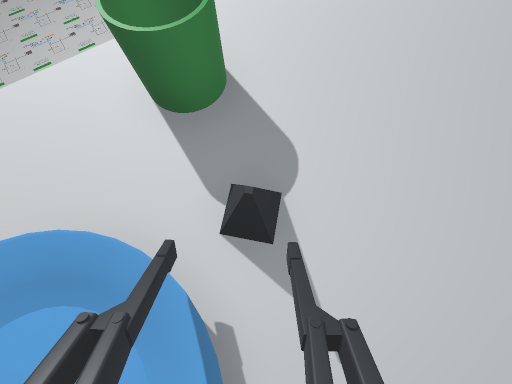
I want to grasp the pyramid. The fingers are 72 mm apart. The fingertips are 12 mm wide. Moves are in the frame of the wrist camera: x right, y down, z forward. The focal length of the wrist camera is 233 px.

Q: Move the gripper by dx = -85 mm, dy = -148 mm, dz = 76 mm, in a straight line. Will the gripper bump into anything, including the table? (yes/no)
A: yes

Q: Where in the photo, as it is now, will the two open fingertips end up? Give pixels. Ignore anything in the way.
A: (115, 77) and (189, 78)

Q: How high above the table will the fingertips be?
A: 16 mm
